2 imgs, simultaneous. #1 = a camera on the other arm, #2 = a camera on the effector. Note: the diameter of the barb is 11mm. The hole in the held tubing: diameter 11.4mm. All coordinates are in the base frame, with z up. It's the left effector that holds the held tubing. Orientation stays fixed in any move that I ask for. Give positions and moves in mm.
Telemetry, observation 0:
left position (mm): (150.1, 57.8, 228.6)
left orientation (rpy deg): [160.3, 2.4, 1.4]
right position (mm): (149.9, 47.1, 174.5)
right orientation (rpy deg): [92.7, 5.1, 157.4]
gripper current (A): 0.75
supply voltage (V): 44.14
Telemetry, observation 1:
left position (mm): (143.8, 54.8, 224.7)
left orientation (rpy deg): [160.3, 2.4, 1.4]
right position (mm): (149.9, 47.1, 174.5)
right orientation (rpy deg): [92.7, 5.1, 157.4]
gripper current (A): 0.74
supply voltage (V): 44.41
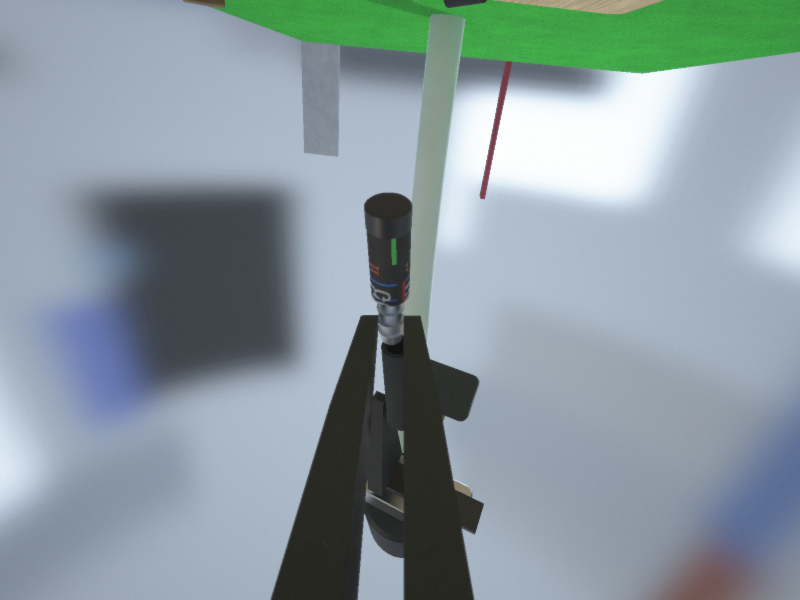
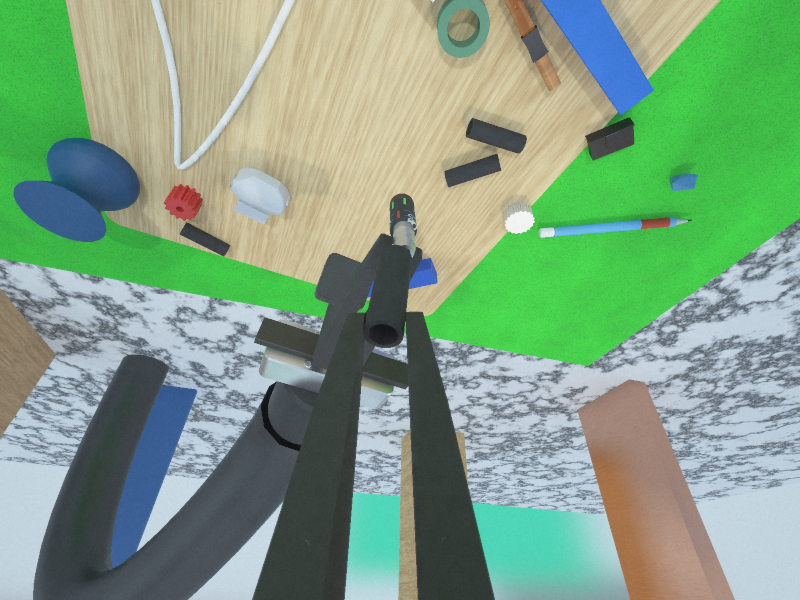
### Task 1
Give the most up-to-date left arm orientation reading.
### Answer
[160.3, 2.4, 1.4]
